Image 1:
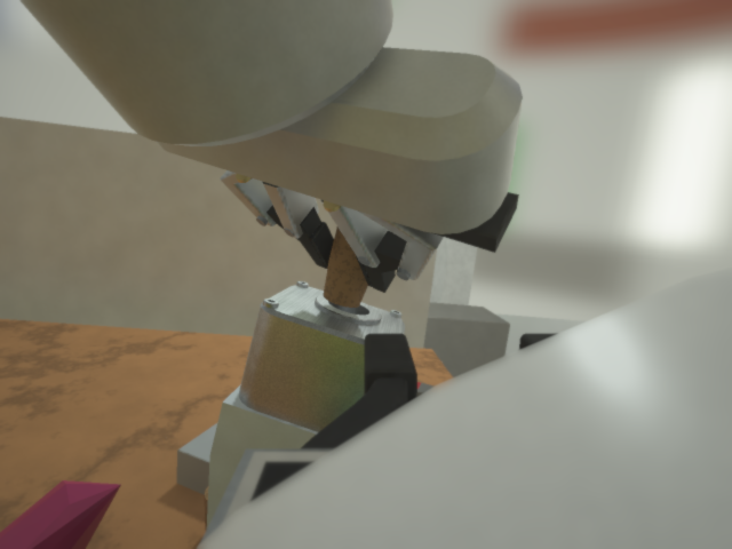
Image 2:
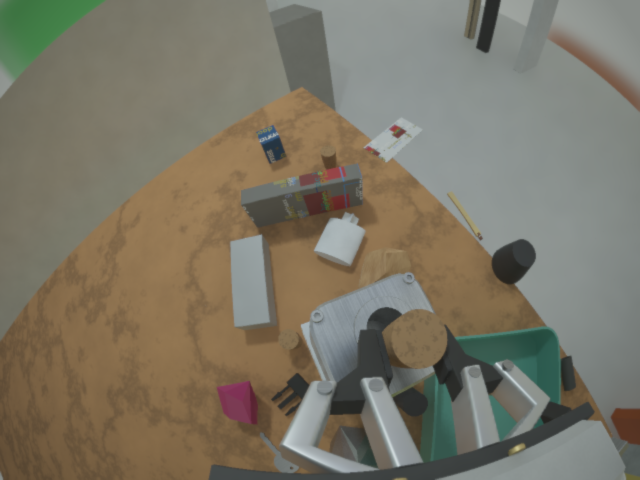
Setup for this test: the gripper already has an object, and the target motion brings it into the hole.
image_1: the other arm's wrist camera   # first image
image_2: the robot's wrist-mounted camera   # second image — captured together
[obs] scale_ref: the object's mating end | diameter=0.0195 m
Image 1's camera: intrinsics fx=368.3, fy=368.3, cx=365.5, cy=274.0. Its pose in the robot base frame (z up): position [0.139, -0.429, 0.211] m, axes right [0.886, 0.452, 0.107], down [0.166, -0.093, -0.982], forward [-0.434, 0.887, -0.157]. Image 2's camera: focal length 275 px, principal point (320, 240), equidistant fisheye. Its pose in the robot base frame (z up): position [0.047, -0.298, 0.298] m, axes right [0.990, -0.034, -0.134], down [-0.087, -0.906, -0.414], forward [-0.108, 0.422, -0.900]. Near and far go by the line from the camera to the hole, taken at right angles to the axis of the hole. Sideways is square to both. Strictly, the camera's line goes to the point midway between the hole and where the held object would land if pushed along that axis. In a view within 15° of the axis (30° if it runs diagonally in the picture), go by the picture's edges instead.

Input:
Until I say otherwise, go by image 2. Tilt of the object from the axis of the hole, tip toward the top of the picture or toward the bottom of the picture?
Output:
Up
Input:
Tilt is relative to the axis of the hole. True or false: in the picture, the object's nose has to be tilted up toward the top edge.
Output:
False
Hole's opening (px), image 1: (349, 306)
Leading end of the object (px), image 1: (341, 299)
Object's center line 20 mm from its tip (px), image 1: (354, 255)
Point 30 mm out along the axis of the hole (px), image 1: (367, 243)
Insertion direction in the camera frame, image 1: [-0.28, 0.95, 0.17]
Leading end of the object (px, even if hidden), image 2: (392, 347)
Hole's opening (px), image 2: (387, 327)
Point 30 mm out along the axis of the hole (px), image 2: (408, 312)
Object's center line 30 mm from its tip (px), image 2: (419, 338)
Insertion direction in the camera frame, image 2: [-0.03, 0.48, 0.88]
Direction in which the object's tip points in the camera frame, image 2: [-0.06, 0.45, 0.89]
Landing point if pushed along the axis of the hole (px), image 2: (390, 348)
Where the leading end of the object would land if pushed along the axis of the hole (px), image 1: (338, 309)
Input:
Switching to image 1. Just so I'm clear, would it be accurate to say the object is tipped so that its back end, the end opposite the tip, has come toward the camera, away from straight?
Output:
Yes
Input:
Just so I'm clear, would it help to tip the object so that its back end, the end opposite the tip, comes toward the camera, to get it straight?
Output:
No
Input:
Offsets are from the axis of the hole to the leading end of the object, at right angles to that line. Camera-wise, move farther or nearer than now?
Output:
Farther
